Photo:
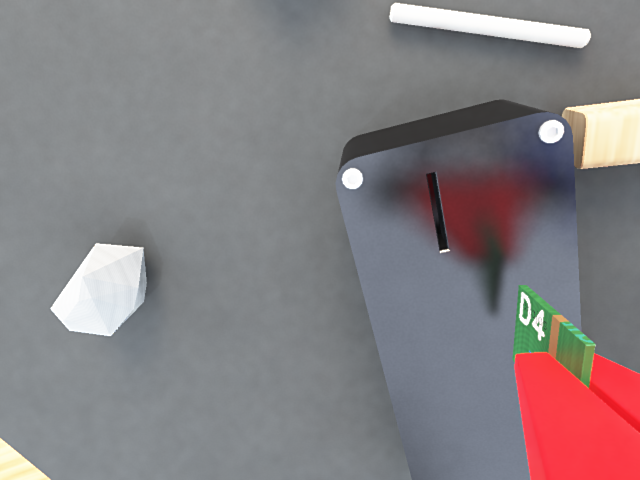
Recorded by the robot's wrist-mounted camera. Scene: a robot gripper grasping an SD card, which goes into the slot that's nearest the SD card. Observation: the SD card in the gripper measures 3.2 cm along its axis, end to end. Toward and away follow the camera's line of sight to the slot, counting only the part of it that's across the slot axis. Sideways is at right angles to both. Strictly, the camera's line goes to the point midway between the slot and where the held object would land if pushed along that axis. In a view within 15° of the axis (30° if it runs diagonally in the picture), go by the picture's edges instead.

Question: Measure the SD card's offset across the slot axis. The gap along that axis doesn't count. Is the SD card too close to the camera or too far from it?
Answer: Too far

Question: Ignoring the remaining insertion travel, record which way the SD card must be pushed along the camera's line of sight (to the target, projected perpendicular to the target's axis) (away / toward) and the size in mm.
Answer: Toward, 38 mm

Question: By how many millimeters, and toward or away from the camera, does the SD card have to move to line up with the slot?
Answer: 38 mm toward the camera.

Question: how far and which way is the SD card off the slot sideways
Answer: 5 mm right

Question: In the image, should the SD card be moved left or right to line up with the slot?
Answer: Left

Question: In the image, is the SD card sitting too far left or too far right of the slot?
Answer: Right

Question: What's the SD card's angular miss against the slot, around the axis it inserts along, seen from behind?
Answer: 11 degrees clockwise

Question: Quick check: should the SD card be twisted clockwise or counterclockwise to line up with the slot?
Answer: counterclockwise

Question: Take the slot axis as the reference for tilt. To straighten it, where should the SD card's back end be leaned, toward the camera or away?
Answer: It should be leaned away from the camera.

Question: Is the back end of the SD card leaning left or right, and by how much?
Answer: Right, 7°
